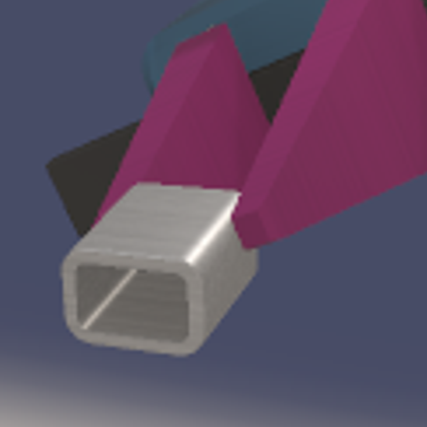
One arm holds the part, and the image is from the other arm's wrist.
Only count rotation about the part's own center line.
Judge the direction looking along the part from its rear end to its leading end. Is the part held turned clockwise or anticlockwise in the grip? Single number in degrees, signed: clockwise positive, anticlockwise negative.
-25
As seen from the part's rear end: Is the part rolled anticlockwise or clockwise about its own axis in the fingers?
Anticlockwise
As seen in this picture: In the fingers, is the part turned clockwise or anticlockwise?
Clockwise
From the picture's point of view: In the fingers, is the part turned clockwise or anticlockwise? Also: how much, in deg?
Clockwise, 25 degrees
